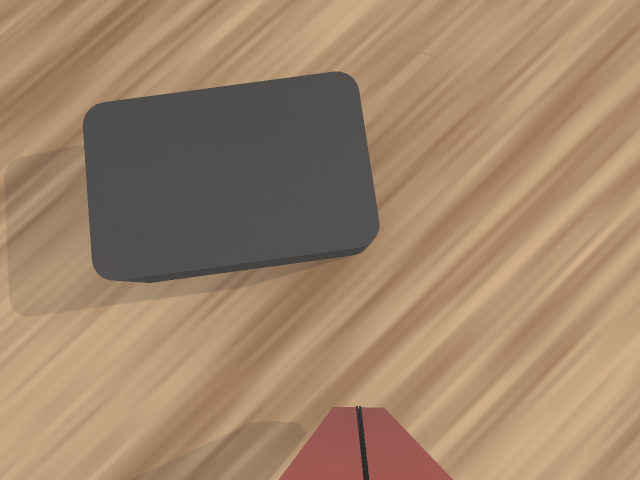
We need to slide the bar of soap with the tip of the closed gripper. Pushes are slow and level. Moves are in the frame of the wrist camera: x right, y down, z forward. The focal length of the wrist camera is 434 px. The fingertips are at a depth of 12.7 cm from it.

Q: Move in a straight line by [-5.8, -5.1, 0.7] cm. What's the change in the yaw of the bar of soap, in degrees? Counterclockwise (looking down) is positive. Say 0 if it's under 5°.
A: -18
